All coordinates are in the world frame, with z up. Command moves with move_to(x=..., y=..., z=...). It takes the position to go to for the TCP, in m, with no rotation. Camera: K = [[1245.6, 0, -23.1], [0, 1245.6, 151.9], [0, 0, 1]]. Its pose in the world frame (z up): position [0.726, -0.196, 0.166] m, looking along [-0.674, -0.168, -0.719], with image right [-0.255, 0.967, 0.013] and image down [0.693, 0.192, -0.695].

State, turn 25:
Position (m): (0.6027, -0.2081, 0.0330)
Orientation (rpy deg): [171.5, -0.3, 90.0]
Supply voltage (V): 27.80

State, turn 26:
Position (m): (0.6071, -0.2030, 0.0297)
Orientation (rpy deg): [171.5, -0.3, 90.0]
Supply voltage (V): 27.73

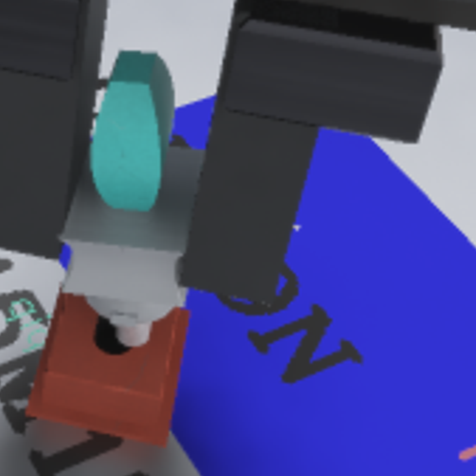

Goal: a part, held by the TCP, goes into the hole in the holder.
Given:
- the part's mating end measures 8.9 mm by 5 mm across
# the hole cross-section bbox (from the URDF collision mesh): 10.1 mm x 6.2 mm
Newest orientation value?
[171.5, -0.3, 90.0]
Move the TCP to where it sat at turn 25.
move_to(x=0.6027, y=-0.2081, z=0.0330)
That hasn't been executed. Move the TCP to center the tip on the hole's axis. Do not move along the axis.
move_to(x=0.6076, y=-0.2058, z=0.0297)
